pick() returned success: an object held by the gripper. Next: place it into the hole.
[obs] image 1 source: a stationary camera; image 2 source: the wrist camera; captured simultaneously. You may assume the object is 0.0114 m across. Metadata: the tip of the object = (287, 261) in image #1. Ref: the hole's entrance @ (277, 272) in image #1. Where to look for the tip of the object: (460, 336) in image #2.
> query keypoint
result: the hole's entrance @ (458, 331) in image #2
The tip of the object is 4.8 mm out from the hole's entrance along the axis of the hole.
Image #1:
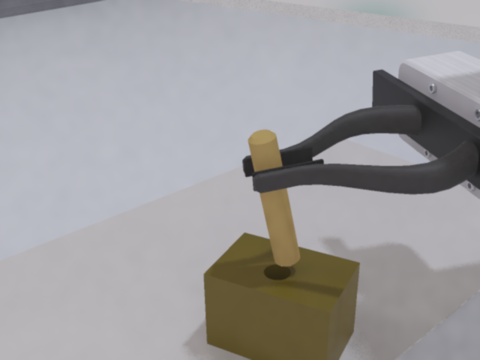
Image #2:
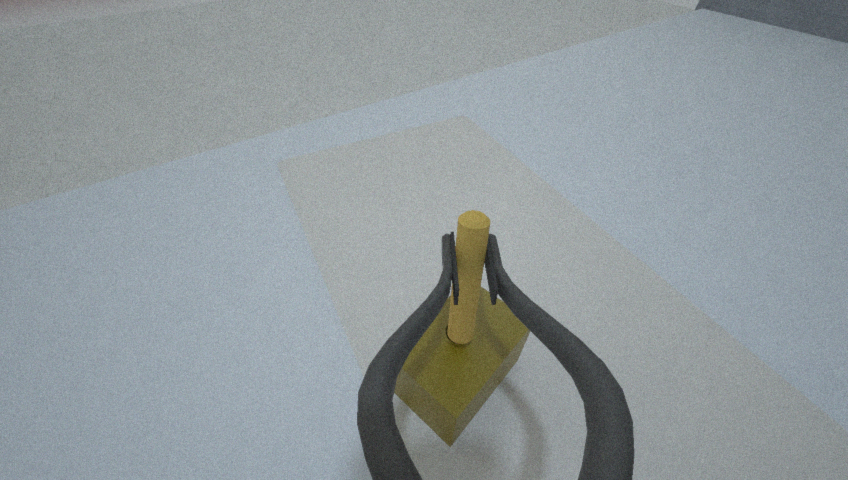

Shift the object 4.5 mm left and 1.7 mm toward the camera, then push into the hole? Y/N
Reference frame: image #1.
No. Swing the object's back end 11° right and 3° away from the camera, pivoting on its leading end. Then make that move, and slide it straight in.
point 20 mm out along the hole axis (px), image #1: (277, 233)
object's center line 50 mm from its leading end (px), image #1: (266, 161)
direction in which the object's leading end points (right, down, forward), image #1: [0.21, 0.86, 0.47]
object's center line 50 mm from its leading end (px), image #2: (471, 244)
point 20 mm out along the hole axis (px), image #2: (462, 307)
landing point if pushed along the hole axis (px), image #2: (459, 341)
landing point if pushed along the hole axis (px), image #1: (287, 270)
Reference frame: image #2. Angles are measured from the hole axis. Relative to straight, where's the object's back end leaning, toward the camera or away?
It's leaning away from the camera.
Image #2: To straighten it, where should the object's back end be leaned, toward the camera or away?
It should be leaned toward the camera.
